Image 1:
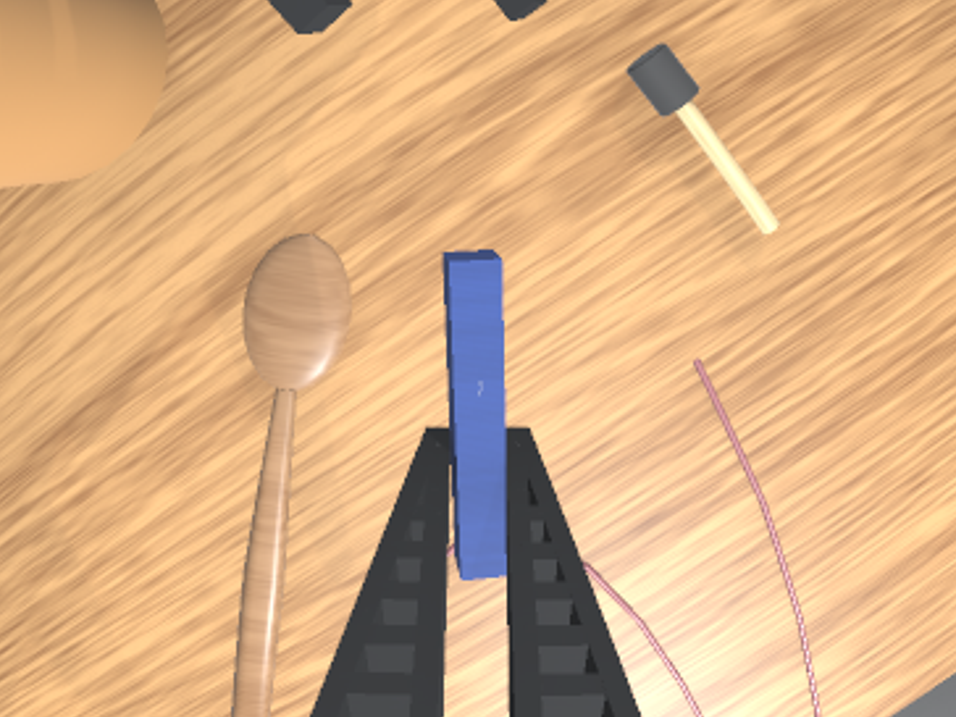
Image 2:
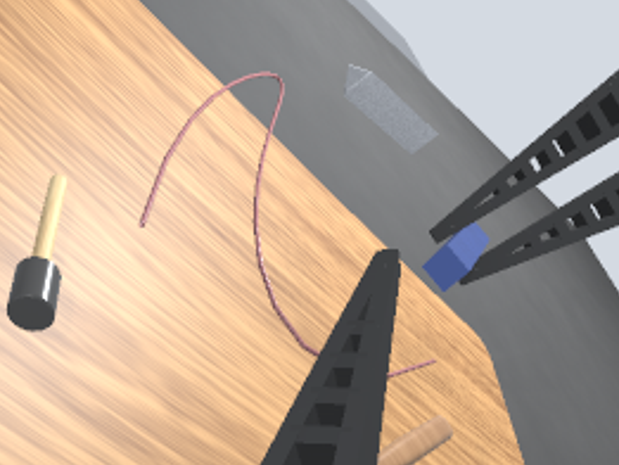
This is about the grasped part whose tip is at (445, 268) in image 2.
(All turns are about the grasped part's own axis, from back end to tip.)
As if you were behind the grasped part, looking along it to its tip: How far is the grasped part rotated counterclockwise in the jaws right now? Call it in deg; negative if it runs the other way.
-9.0
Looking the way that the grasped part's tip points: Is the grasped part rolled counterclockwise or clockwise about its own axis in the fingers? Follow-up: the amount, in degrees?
9.0° clockwise
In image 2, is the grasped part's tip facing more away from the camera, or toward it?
Toward
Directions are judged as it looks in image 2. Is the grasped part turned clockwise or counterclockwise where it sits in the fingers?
Counterclockwise
